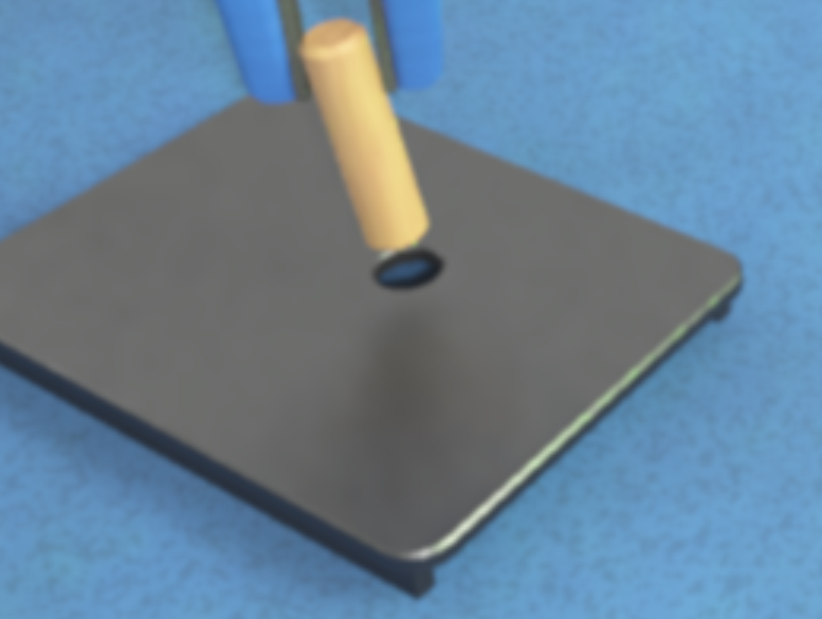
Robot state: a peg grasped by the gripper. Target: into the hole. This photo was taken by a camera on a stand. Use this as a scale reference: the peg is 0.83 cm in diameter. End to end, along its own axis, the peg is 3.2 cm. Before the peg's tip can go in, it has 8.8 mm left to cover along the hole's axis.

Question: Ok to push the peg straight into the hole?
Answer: No. Tilt the peg's top 7° right, pivoting on its lower end. Move the peg 0.6 mm right and 4.2 mm farther from the camera. Then guide it straight in.
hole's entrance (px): (408, 267)
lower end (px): (398, 235)
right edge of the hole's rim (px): (442, 261)
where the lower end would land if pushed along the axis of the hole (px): (406, 286)
